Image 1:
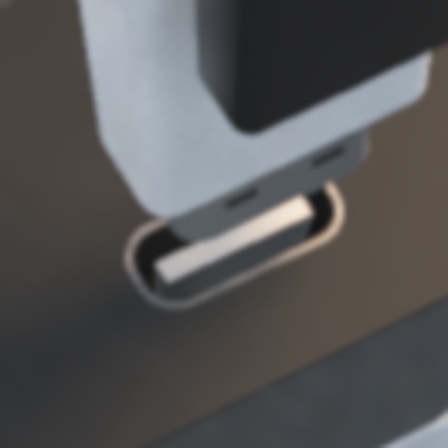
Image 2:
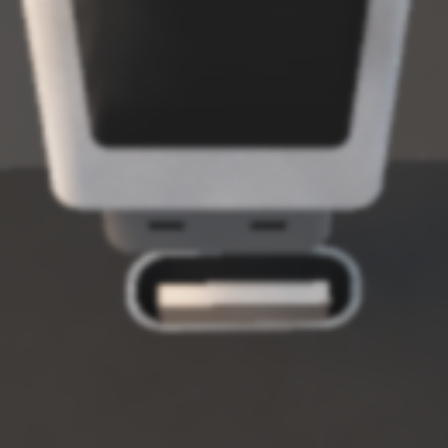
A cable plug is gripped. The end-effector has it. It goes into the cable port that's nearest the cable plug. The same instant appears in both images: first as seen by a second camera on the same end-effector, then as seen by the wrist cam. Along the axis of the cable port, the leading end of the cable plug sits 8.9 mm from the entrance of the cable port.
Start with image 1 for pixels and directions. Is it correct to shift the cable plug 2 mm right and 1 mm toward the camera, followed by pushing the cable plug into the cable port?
No. That move goes the wrong way. Tilt the cable plug's rear end 5° right and 4° toward the camera, pivoting on its tip. Shift the cable plug 2 mm left and 1 mm toward the camera. Then guide it straight in.
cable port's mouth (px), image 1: [235, 233]
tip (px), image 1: [264, 176]
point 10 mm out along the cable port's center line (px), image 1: [243, 178]
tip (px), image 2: [217, 219]
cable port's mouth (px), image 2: [243, 288]
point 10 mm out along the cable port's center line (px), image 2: [241, 211]
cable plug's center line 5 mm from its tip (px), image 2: [217, 183]
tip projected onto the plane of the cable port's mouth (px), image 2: [220, 287]
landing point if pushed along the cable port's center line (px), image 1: [255, 225]
